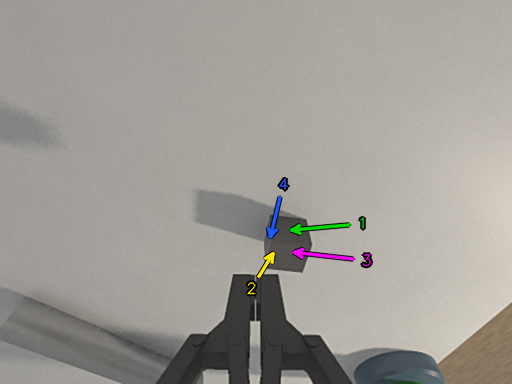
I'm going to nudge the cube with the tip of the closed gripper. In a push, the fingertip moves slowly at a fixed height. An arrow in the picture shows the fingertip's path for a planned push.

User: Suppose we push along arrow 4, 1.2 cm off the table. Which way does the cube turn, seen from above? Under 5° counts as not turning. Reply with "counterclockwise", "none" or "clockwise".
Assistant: counterclockwise
